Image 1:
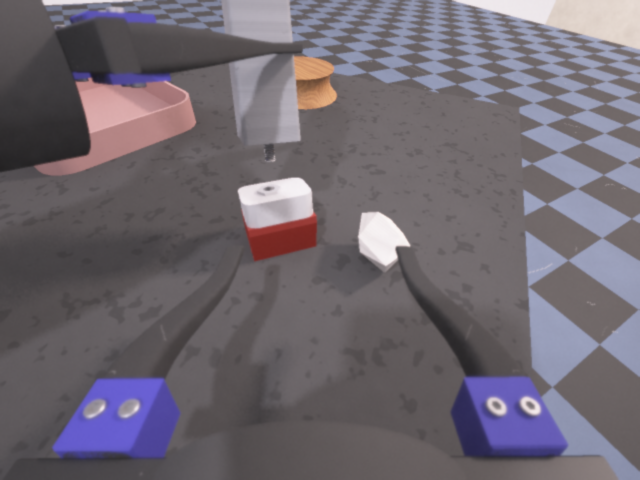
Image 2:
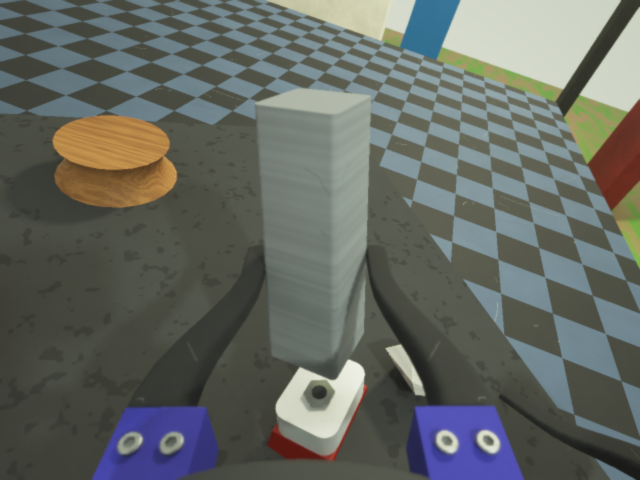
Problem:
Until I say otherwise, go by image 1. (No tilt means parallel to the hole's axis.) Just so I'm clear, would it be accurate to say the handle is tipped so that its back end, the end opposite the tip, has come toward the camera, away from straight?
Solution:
No

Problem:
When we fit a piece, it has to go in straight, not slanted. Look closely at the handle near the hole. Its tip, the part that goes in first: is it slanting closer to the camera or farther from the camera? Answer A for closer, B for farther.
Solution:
A

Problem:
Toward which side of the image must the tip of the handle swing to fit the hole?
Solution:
Right

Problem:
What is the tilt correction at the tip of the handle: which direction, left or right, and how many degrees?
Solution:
Right, 3°

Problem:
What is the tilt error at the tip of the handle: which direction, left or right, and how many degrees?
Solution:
Left, 3°

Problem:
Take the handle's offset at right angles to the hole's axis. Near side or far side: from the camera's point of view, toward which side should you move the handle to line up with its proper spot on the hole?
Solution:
Near side

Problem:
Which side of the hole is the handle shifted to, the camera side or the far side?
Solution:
The far side, 2.4 mm.

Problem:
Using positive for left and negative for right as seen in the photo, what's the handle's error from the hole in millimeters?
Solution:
-3.3 mm

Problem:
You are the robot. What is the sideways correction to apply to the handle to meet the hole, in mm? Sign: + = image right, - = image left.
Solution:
-3.3 mm
